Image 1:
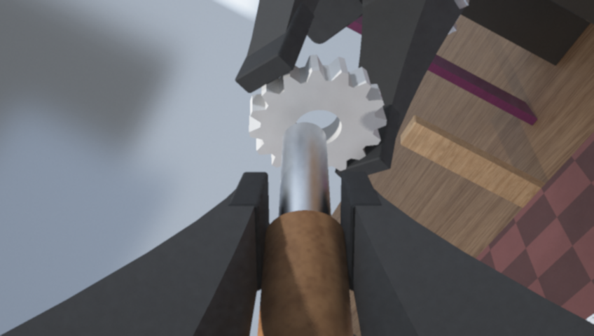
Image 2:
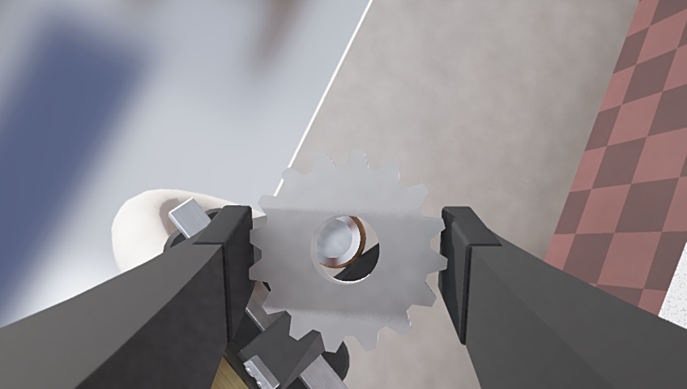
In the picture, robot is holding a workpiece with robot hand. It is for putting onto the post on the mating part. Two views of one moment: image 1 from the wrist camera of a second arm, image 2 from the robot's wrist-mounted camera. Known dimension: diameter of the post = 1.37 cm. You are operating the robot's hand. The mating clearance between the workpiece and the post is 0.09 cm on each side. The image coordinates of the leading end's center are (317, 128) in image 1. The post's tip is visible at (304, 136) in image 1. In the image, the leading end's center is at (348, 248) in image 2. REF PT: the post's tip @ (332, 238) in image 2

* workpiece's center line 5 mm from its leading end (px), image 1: (316, 118)
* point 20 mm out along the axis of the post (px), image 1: (304, 101)
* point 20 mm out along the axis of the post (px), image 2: (330, 238)
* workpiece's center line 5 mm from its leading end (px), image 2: (346, 249)
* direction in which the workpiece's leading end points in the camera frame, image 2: [0.11, 0.08, 0.99]
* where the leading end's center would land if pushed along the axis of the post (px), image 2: (348, 248)
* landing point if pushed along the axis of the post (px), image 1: (318, 139)
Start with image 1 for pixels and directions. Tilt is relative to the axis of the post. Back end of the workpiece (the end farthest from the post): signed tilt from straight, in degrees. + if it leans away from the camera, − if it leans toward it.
-4.7°
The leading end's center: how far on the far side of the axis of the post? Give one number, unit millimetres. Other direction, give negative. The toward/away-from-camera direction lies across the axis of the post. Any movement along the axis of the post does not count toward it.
1.5
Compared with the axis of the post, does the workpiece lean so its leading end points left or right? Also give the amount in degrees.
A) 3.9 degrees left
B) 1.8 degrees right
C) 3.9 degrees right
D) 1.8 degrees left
C
